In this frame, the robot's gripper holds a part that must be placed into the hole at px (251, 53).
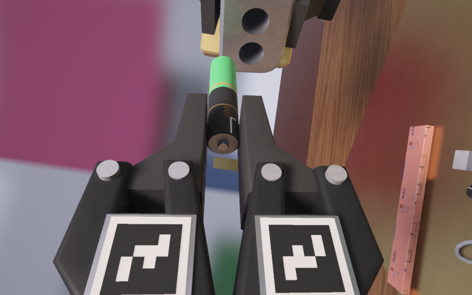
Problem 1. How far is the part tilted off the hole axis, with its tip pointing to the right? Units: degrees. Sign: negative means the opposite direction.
0
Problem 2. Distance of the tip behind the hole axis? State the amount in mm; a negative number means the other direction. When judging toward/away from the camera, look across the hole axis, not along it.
-1.9
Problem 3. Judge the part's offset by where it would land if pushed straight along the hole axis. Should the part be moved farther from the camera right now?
Yes
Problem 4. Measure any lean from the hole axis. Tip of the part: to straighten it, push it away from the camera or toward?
Toward
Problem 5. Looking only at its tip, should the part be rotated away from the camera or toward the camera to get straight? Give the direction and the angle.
Toward the camera, 3°
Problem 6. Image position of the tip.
[223, 66]
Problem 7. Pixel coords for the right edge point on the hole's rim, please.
[263, 53]
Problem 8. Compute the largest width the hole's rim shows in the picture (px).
25
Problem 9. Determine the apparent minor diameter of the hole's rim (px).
22
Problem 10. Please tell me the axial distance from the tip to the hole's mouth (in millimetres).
11.4
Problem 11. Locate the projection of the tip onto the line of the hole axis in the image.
[252, 69]
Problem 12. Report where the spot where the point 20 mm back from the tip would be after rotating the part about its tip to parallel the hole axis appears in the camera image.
[223, 98]
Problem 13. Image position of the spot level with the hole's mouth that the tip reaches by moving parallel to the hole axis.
[223, 51]
